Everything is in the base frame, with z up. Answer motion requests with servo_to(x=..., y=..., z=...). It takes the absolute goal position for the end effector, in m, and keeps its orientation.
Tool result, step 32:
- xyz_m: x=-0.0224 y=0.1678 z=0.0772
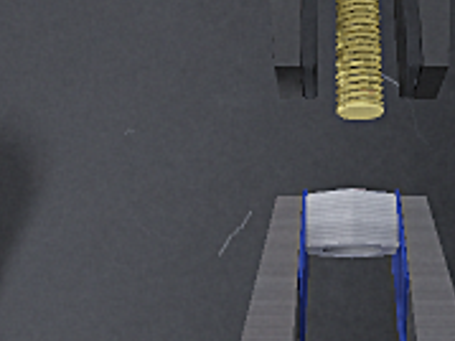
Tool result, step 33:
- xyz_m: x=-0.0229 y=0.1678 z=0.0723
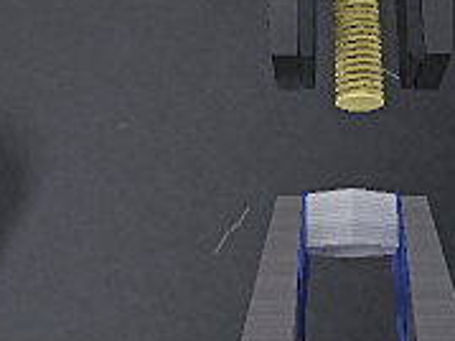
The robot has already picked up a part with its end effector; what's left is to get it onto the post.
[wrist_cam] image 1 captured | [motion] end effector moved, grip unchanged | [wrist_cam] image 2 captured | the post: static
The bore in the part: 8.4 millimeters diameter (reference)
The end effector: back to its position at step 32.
servo_to(x=-0.0224, y=0.1678, z=0.0772)
